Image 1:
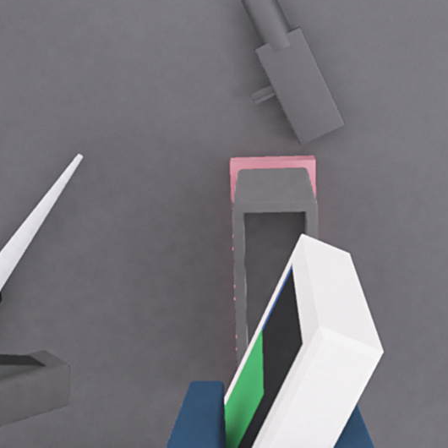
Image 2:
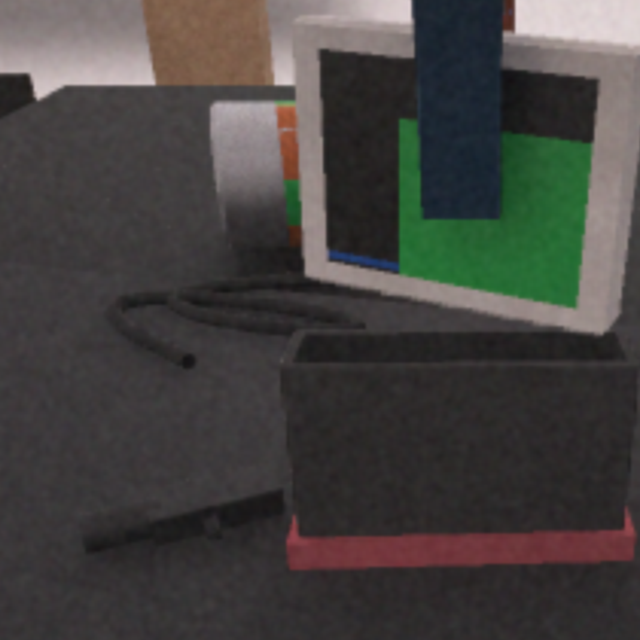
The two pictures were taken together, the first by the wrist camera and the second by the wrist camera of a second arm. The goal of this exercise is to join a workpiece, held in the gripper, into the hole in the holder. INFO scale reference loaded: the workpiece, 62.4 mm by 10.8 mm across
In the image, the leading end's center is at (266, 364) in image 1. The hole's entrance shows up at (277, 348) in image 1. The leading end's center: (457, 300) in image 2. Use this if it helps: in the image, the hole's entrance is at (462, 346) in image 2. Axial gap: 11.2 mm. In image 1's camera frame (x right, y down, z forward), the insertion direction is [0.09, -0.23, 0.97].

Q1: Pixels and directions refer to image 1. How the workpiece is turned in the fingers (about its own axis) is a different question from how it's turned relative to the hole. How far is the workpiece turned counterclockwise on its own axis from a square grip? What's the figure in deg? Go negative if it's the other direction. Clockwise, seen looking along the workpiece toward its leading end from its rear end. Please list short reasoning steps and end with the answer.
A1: Across its leading end, its midline runs from (248, 357) to (283, 371)
Square in the fingers, that would run from (247, 364) to (285, 364)
So it's rolled about 25° clockwise
Answer: -25
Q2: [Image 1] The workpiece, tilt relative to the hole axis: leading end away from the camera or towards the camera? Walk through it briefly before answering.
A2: If it were straight, the workpiece would be seen about 24° from end-on
It's seen about 27° from end-on
Its rear end leans 27 - 24 = 3° away from the camera, so its leading end points towards the camera
Answer: towards
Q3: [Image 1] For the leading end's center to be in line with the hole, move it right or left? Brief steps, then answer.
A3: Leading end at (266, 364), hole at (277, 348)
Gap along the axis ≈ 11.2 mm
Pushed straight in, it lands at (265, 344)
Its miss has a component of 11.6 px left
Scale that way ≈ 4.27 px/mm
Offset = 11.6 / 4.27 = 2.7 mm
Answer: right
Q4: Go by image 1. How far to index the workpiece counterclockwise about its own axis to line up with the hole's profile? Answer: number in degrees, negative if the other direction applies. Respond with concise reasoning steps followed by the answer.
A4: Across its leading end, its midline runs from (248, 357) to (283, 371)
Matched to the hole, that would run from (247, 364) to (285, 364)
So it's rolled about 25° clockwise
Answer: 25
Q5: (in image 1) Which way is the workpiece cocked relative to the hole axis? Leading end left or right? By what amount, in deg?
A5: 1° left
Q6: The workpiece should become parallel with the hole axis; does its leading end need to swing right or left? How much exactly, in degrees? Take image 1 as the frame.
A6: 1° right
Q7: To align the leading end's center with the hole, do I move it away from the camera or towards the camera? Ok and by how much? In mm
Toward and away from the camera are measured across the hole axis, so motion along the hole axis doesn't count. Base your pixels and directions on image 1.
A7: 0.9 mm away
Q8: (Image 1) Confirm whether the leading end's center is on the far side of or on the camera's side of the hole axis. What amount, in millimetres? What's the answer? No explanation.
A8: 0.9 mm to the camera's side
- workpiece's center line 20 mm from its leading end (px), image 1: (267, 410)
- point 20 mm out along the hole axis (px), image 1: (279, 386)
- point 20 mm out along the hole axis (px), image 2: (462, 252)
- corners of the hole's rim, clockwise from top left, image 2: (304, 333), (615, 332), (627, 360), (292, 362)
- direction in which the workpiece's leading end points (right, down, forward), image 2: [-0.07, 0.90, 0.43]
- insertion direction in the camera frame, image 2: [-0.03, 0.90, 0.44]
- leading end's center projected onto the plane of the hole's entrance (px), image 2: (458, 352)
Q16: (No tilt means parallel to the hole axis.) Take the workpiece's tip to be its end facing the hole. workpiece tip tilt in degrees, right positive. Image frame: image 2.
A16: -2
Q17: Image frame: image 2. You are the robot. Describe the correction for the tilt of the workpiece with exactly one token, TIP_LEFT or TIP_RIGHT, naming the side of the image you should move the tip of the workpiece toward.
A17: TIP_RIGHT
